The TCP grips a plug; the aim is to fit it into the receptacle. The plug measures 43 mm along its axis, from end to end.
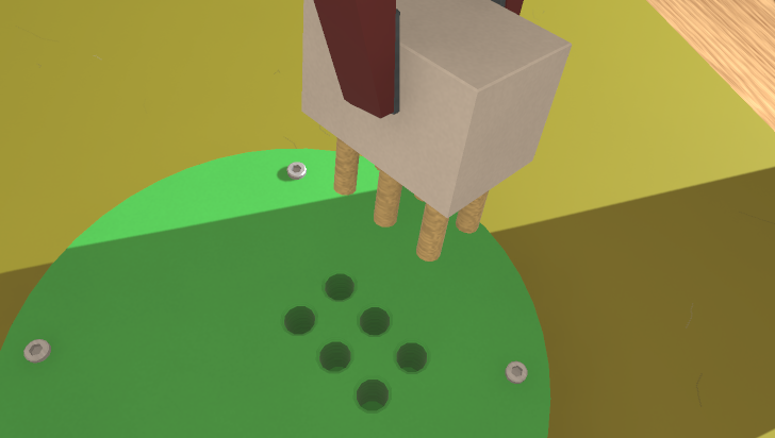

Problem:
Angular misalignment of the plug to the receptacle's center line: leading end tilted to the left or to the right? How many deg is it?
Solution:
4° left
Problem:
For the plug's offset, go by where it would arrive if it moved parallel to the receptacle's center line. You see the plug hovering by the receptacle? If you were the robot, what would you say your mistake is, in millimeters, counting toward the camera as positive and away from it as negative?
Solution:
-19.4 mm
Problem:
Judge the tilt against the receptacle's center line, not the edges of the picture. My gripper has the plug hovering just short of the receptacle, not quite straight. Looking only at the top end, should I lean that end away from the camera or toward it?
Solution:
Toward the camera.
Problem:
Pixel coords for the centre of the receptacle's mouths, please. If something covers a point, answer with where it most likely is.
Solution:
[355, 337]
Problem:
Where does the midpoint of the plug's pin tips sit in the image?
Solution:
[405, 206]
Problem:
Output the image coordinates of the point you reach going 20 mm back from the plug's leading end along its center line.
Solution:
[418, 128]
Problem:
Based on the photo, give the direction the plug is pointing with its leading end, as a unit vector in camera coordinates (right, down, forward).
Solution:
[-0.16, 0.72, 0.68]
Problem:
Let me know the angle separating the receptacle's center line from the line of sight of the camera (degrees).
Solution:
21
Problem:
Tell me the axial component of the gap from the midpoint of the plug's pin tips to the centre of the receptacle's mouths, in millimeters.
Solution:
25.1
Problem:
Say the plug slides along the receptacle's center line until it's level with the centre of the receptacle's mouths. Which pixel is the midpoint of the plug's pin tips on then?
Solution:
[399, 262]
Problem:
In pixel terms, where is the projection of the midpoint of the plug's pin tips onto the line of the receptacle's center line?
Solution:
[353, 289]
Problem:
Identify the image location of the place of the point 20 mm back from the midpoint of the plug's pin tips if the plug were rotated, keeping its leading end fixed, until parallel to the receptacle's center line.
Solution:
[411, 147]
